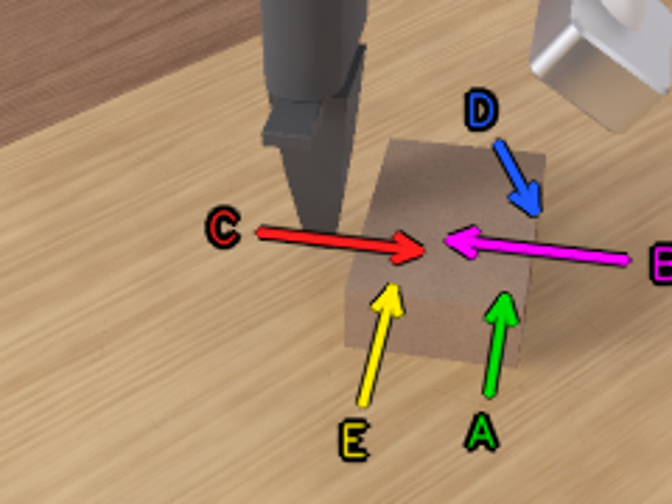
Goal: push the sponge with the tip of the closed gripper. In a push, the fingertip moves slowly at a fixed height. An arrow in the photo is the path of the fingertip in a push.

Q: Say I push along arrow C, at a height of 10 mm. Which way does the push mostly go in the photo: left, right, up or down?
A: right

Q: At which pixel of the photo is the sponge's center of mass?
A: (449, 246)

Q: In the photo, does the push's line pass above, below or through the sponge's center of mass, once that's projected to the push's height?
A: Through it

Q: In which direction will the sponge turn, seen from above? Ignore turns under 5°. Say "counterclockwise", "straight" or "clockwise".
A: straight
